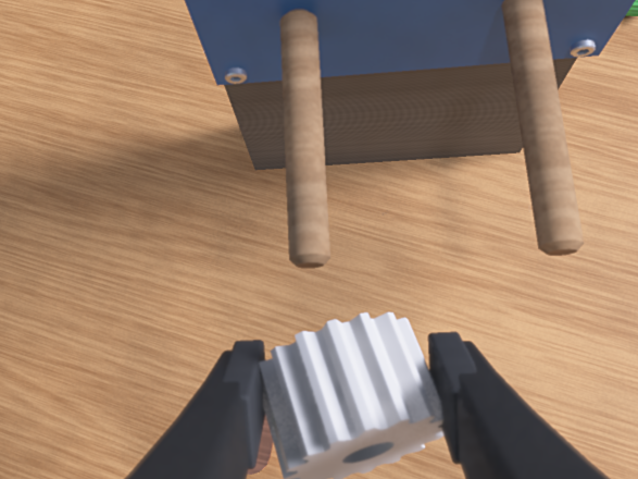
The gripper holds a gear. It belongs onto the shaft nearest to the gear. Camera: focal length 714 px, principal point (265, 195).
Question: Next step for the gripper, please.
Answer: Swing the gear's back end 15 deg left and 15 deg away from the camera, pivoting on its leading end. Move the gear 3.4 mm left. Then push it straight on.
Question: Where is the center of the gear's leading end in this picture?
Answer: (333, 352)
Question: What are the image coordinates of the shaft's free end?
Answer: (310, 265)
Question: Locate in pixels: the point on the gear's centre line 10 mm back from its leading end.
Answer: (352, 406)
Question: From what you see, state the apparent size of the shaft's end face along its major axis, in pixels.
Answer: 28
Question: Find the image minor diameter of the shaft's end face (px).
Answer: 6
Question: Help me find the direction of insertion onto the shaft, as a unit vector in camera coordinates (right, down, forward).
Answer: [-0.03, -0.95, 0.31]
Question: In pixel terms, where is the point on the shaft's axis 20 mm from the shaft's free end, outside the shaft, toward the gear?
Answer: (315, 376)
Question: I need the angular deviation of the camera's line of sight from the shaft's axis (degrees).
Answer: 77
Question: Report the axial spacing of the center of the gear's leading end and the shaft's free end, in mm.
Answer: 16.0
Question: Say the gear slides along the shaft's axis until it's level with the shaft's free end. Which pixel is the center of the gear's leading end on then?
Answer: (328, 264)
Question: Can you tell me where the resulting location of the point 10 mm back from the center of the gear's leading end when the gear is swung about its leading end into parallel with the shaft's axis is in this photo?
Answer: (336, 411)
